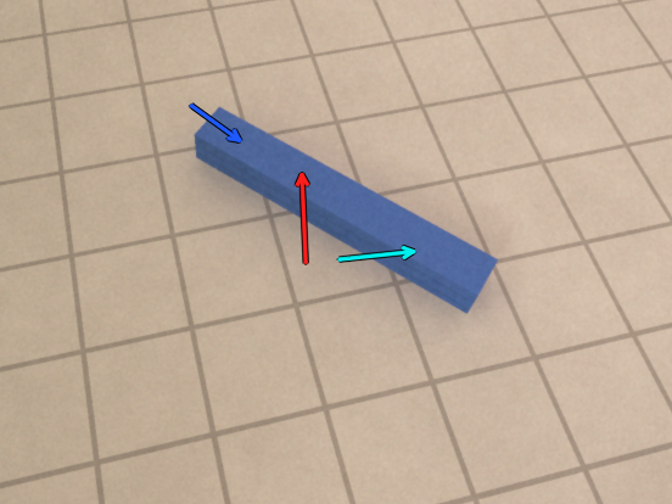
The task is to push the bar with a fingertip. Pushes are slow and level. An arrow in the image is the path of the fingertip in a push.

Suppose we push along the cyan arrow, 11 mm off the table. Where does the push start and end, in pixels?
From (339, 259) to (413, 251)

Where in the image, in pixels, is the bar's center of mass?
(337, 205)

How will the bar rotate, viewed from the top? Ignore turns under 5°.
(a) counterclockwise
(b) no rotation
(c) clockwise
a
